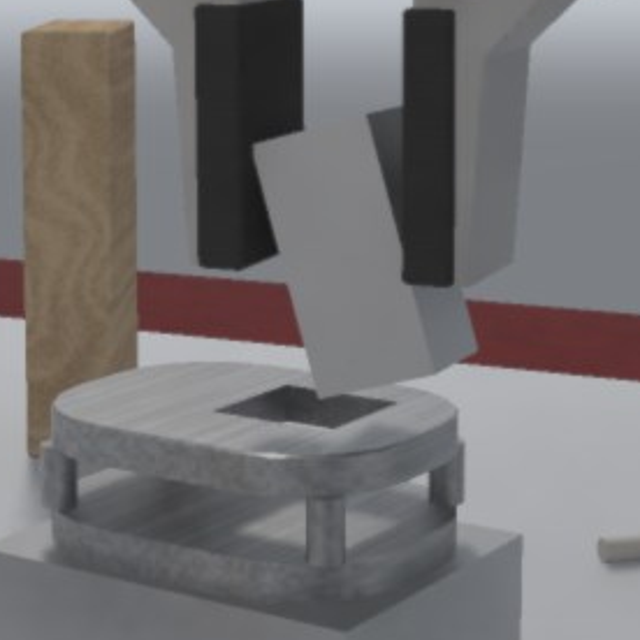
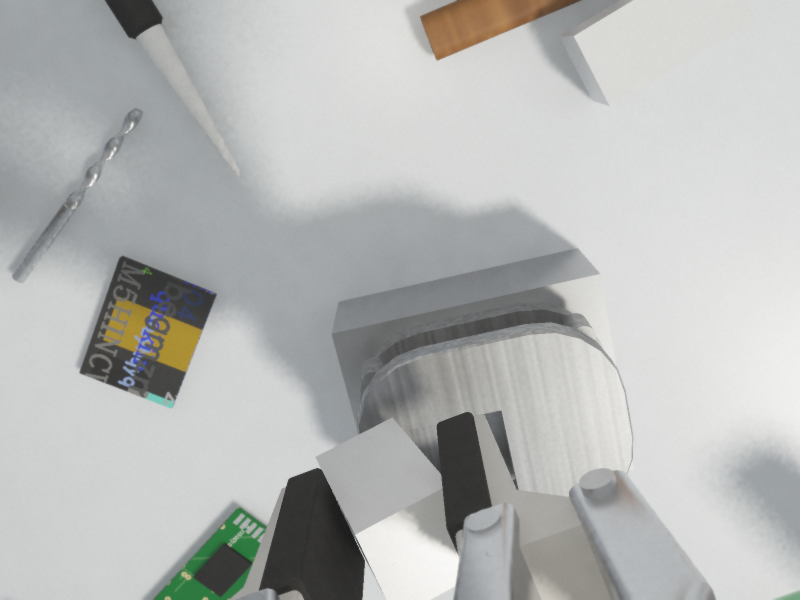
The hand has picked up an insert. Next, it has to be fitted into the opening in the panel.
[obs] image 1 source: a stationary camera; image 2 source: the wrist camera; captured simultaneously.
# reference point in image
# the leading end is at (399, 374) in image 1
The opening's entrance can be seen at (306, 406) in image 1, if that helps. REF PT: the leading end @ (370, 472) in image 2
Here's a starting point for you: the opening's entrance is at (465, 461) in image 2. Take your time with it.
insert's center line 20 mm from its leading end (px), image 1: (359, 223)
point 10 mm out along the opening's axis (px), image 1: (306, 334)
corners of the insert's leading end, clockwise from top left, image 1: (318, 399), (366, 373), (478, 350), (435, 375)
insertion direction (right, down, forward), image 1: [0.00, 0.99, 0.14]
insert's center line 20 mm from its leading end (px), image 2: (399, 516)
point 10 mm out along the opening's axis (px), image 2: (469, 485)
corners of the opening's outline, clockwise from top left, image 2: (409, 429), (501, 410), (519, 491), (430, 510)
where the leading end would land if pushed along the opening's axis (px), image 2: (371, 453)
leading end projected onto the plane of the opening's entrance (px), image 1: (398, 435)
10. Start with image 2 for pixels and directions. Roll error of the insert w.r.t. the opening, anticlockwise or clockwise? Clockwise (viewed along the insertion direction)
anticlockwise
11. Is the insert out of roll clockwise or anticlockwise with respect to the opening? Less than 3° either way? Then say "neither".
anticlockwise
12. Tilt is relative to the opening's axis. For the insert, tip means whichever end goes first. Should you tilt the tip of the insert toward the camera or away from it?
toward
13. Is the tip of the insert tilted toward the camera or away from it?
away
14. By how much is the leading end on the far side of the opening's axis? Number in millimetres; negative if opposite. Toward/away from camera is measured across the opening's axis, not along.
-3
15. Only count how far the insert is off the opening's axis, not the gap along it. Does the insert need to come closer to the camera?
No.
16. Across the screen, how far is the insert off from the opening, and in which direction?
19 mm to the left
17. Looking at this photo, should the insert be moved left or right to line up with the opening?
It should be moved right.
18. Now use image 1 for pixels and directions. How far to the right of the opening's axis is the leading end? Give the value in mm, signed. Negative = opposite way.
12
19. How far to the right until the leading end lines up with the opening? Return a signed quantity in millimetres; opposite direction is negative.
-12
